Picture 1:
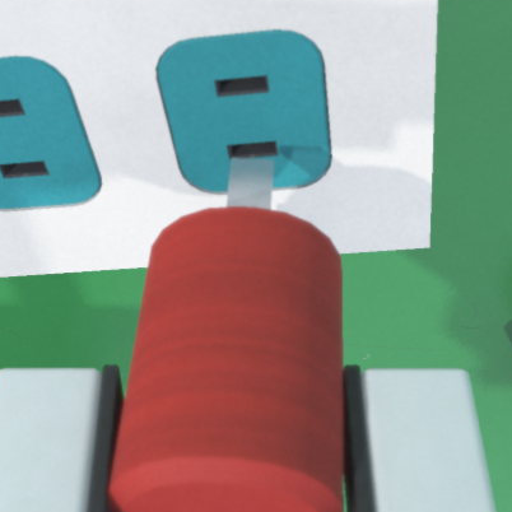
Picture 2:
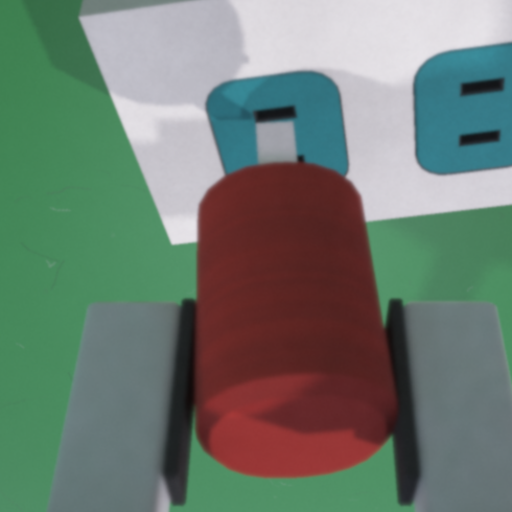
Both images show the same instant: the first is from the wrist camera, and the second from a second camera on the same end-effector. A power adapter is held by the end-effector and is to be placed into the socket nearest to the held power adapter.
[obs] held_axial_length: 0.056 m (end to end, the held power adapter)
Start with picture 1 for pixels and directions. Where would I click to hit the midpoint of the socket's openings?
[247, 119]
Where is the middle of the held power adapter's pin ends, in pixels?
[252, 192]
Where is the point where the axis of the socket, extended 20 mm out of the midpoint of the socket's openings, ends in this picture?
[243, 211]
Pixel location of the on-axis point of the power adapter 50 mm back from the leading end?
[227, 485]
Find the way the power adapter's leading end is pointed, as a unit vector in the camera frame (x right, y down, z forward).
[0.07, -0.77, 0.63]
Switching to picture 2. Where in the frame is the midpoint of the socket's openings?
[280, 139]
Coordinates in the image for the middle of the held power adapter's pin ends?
[275, 151]
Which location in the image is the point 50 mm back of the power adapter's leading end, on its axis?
[295, 401]
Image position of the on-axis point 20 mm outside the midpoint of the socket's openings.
[282, 216]
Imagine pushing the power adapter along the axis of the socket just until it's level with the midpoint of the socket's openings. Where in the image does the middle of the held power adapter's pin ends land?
[274, 115]
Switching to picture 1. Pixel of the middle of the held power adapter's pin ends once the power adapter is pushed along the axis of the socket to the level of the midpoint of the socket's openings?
[253, 149]
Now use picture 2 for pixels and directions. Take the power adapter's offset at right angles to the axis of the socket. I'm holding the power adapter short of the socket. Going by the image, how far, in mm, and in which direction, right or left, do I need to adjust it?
1 mm, right
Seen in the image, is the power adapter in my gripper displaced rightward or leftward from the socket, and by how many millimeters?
Leftward, 1 mm
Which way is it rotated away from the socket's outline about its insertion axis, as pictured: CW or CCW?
CW
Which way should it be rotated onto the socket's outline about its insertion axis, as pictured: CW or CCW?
CCW
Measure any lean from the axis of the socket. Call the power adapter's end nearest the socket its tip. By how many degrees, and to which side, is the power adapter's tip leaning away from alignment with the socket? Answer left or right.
2 degrees, left
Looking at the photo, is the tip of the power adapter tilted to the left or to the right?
To the left.
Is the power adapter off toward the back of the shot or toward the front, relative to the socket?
Toward the front
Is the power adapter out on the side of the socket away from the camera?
No
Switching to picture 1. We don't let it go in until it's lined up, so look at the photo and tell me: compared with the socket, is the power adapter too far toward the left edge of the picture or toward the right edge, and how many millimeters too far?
Toward the right edge, 1 mm
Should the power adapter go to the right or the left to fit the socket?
It should go to the left.
